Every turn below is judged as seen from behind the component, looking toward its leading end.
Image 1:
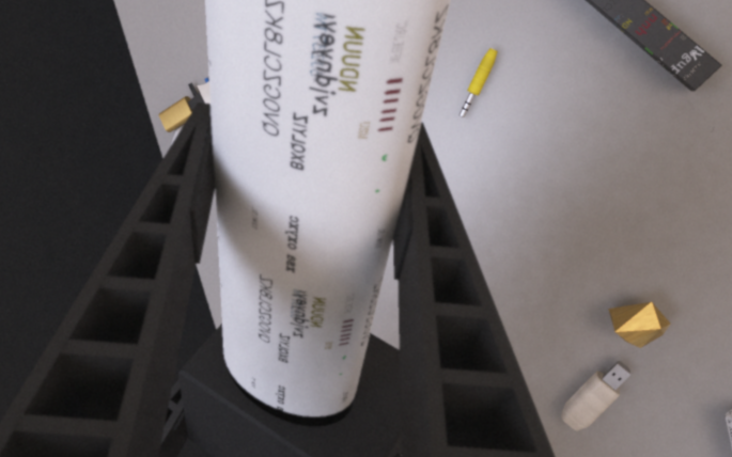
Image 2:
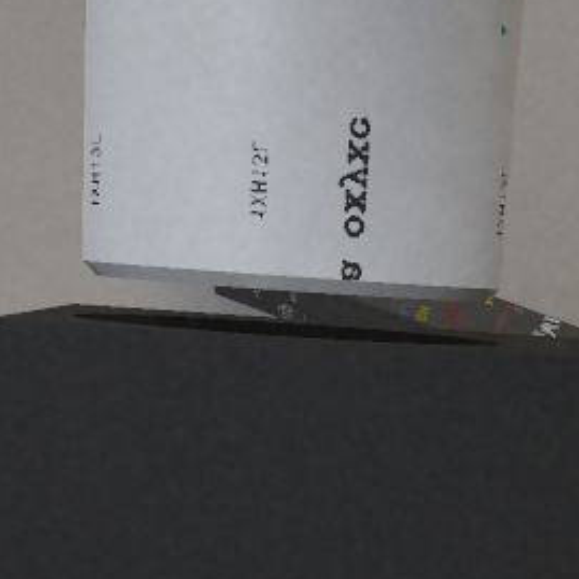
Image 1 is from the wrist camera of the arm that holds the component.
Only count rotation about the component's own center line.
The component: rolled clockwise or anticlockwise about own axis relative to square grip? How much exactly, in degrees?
24° clockwise
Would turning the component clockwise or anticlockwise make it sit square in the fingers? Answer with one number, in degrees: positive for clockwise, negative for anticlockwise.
-24
